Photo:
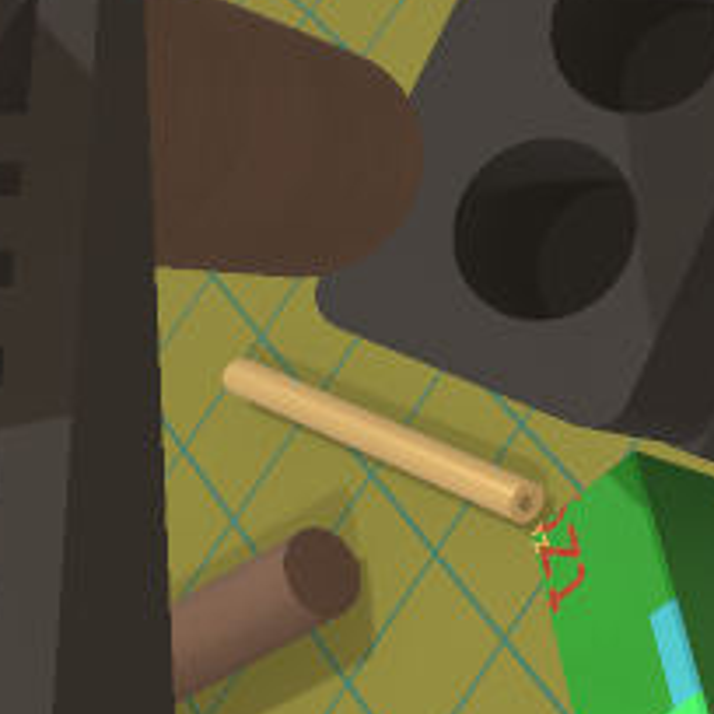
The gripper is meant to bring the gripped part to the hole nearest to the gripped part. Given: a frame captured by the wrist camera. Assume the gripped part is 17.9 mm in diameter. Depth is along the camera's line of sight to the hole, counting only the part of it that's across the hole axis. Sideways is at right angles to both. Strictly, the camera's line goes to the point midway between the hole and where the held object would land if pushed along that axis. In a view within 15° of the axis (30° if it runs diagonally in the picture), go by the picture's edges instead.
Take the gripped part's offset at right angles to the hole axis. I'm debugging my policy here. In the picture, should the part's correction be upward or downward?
Upward
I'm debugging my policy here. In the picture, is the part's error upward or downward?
Downward
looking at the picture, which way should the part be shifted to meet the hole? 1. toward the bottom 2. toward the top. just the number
2
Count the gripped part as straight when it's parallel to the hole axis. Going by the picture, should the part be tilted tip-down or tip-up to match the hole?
tip-down
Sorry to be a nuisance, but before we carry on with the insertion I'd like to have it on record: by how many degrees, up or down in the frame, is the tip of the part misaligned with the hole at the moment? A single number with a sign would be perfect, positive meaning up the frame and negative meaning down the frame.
+3°
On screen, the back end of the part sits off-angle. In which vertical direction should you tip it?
Up
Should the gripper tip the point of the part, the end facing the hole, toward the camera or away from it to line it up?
Toward the camera
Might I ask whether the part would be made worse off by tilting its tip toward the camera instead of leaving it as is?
No
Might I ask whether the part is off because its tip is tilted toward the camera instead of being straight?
No
